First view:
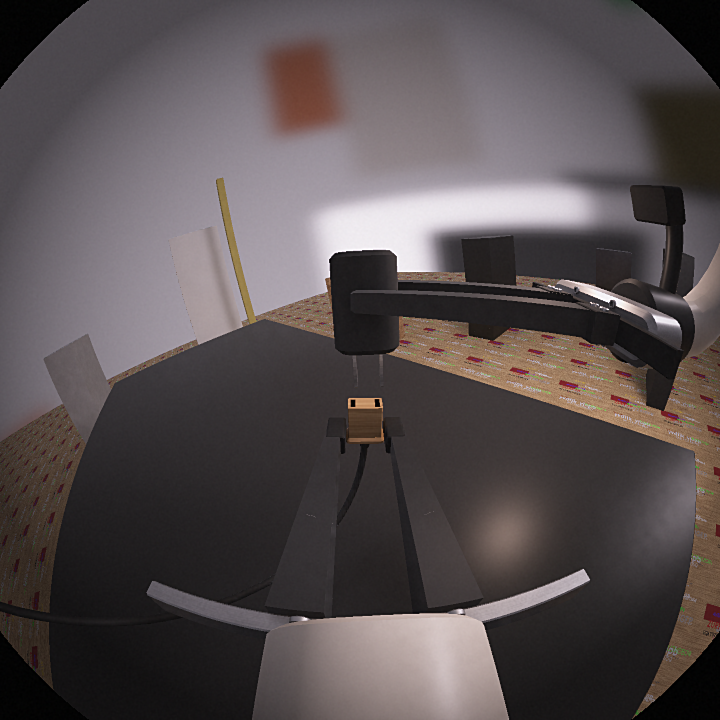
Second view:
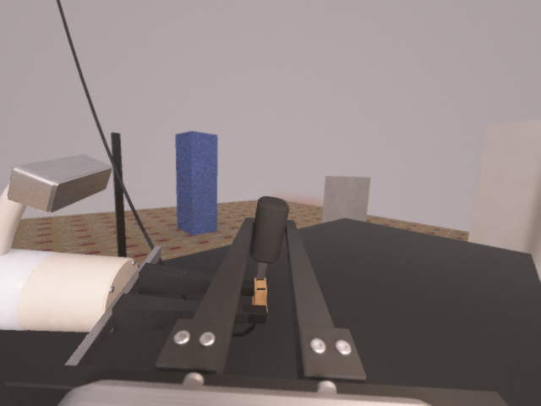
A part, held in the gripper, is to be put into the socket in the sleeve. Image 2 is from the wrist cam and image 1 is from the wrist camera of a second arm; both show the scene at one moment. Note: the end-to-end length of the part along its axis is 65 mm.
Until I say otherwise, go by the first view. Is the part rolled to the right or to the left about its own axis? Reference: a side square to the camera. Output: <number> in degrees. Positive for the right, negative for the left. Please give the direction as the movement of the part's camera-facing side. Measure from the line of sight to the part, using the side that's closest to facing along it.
-1

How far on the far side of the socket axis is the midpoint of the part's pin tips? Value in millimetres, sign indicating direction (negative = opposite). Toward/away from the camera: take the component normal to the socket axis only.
-0.9

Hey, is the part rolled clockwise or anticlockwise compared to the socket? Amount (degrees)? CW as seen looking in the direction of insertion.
Clockwise, 2°

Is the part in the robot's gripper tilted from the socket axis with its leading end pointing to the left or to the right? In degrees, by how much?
Right, 3°

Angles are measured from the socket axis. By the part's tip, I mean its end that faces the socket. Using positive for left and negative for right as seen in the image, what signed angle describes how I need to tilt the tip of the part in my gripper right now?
3°

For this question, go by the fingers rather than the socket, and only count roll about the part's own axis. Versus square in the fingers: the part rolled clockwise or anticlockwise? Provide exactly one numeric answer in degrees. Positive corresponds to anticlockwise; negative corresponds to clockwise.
5

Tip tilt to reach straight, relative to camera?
7° away from the camera.
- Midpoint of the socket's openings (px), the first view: (365, 403)
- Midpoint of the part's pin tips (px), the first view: (369, 385)
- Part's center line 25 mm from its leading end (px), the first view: (366, 336)
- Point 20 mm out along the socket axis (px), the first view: (365, 368)
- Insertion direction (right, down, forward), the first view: [0.00, 0.91, 0.41]
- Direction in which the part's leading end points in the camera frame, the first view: [0.05, 0.96, 0.29]
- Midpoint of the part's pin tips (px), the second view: (260, 274)
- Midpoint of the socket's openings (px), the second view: (260, 284)
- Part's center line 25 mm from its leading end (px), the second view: (265, 247)
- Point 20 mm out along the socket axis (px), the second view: (261, 264)
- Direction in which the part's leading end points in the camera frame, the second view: [-0.18, 0.95, 0.25]
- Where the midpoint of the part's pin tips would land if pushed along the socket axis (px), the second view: (259, 285)
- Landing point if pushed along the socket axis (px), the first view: (368, 404)
